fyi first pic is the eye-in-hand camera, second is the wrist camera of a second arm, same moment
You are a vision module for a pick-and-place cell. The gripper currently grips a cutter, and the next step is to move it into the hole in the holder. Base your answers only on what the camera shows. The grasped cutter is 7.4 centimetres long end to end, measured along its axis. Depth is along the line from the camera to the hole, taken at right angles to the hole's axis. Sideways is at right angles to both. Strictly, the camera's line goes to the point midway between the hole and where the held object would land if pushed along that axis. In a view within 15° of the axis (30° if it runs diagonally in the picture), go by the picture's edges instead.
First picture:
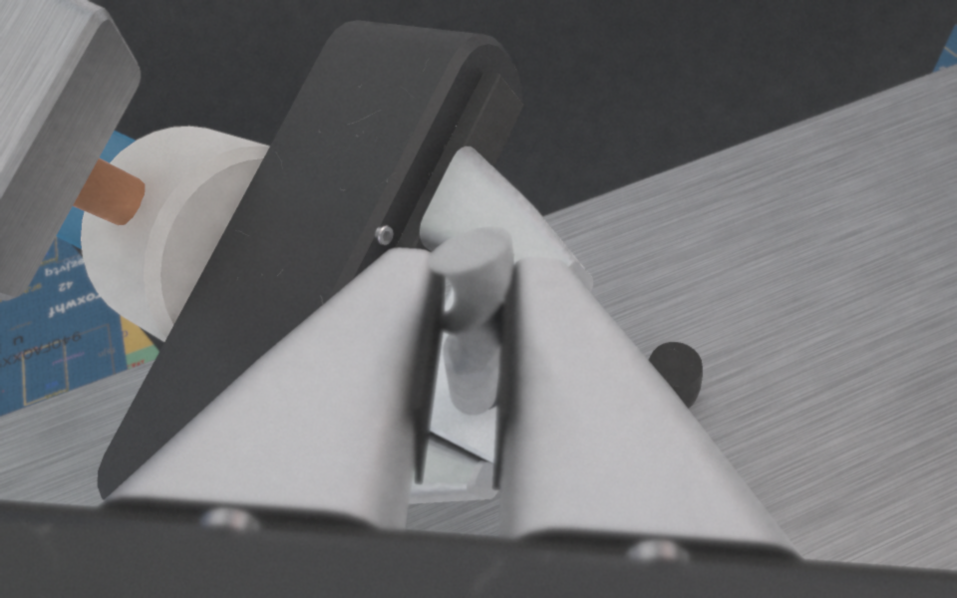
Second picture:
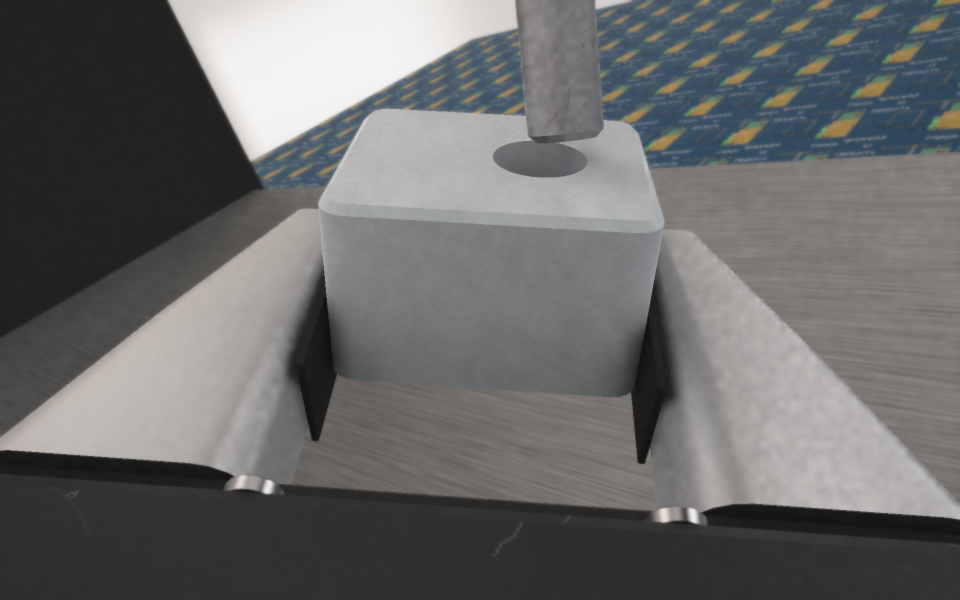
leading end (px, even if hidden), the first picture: [472, 392]
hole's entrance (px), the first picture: [483, 381]
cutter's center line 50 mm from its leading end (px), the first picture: [471, 317]
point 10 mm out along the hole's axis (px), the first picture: [465, 371]
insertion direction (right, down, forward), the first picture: [0.34, 0.29, 0.89]
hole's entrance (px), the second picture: [539, 158]
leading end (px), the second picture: [566, 139]
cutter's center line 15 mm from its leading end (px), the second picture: [555, 5]
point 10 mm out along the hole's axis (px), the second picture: [546, 75]
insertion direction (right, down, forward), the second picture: [-0.03, 0.84, 0.54]
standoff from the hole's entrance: 2.5 mm
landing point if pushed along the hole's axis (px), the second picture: [564, 159]
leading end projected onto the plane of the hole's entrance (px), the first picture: [477, 395]
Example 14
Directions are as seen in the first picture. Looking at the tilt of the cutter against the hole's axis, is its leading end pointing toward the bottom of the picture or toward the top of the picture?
down
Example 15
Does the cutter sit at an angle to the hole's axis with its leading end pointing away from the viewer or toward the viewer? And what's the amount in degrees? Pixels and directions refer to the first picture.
away, 17°
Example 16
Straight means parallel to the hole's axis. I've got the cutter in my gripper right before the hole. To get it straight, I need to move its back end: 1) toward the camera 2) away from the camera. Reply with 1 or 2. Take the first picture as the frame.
2
